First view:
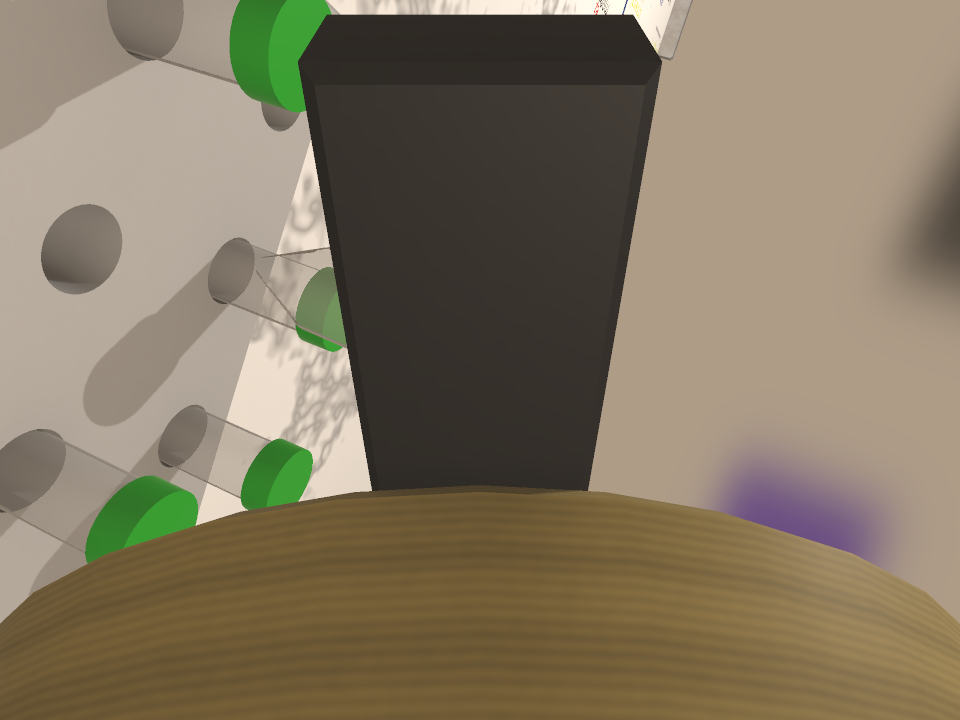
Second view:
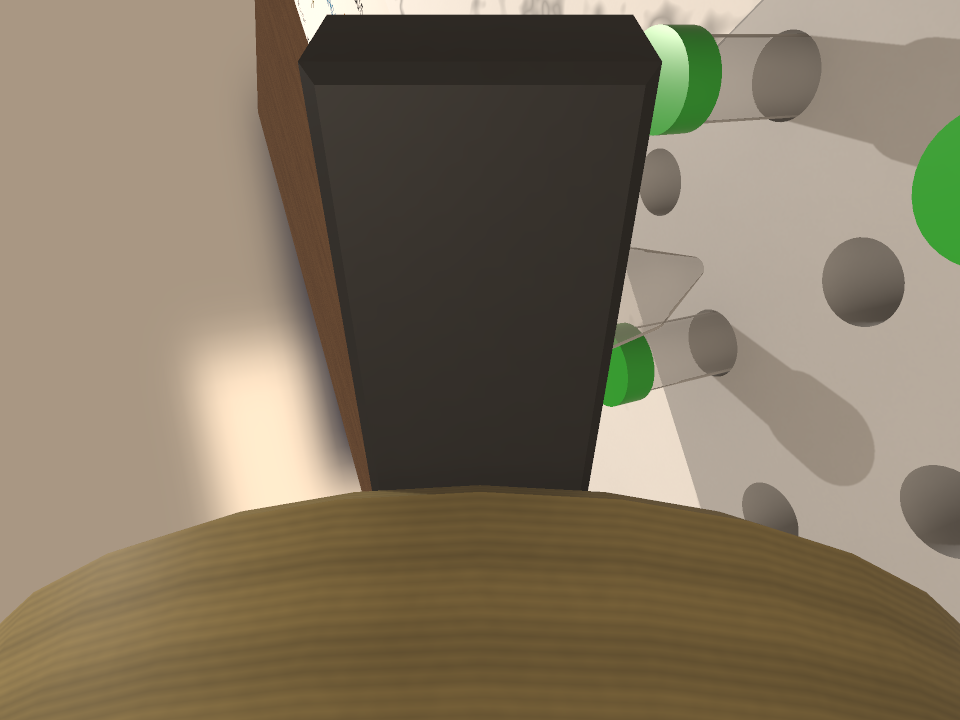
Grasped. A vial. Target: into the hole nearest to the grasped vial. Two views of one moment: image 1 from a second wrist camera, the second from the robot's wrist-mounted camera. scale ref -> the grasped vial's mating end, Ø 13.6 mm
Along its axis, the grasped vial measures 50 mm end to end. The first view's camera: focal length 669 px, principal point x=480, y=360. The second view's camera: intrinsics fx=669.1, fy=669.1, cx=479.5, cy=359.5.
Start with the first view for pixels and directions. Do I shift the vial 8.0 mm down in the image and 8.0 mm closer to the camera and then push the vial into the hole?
Not yet. Tilt the vial's rear end 10° farther from the camera, pivoting on its tip. Then make that move, and slide it straight in.
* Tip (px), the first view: x=263, y=266
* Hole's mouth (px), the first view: x=84, y=250
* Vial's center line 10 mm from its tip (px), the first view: x=310, y=285
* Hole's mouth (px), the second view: x=860, y=282
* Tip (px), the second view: x=696, y=266
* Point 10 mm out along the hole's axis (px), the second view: x=817, y=291
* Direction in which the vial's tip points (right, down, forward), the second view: [0.85, -0.35, 0.39]
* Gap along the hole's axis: 25.9 mm
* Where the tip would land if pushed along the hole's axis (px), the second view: x=811, y=247
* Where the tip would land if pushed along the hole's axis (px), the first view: x=138, y=219
